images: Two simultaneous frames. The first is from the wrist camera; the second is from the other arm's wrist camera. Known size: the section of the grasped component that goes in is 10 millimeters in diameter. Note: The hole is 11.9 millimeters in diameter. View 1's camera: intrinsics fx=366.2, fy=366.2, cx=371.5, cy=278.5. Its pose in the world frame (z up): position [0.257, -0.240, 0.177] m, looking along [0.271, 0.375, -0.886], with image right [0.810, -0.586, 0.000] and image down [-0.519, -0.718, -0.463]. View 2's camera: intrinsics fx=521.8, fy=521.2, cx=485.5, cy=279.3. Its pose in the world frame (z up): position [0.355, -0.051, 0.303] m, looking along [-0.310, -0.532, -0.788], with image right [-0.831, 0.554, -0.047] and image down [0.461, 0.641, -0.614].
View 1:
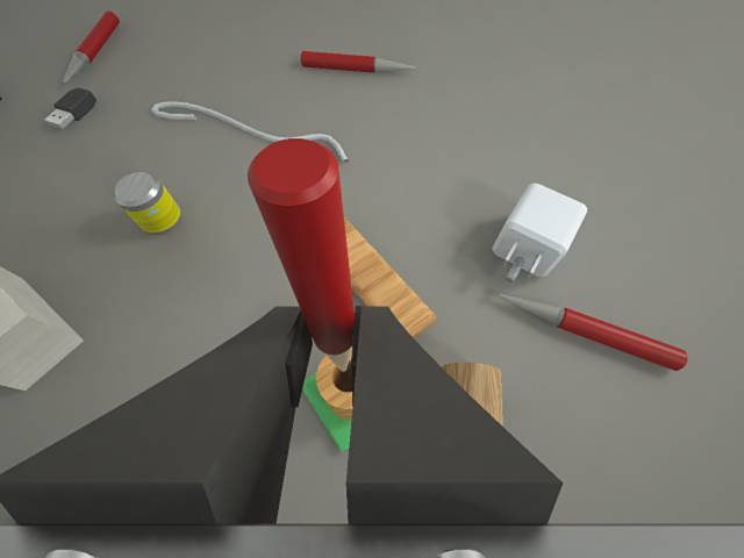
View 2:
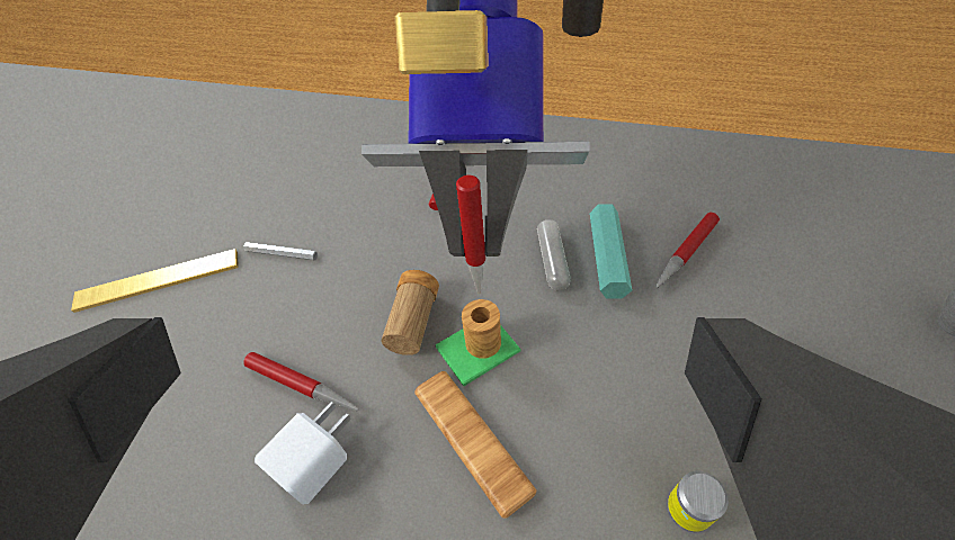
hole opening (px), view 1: (347, 376)
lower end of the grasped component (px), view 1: (343, 368)
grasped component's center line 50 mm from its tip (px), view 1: (326, 301)
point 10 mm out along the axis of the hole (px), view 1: (346, 369)
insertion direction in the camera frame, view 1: [0.00, 0.46, 0.89]
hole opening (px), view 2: (480, 314)
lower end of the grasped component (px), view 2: (479, 292)
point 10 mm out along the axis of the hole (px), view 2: (479, 305)
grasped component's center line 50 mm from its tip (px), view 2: (473, 235)
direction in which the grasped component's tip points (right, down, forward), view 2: [0.05, 0.59, 0.80]
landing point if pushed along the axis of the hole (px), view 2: (480, 312)
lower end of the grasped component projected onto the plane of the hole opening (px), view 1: (347, 382)

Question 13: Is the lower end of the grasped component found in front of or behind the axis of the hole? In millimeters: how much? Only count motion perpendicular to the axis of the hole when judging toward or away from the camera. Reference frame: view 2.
behind, 2 mm

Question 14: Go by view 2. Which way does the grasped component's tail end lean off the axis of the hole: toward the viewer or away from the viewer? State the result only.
toward

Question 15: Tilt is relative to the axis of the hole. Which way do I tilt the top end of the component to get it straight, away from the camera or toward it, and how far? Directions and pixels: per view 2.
Away from the camera, 2 degrees
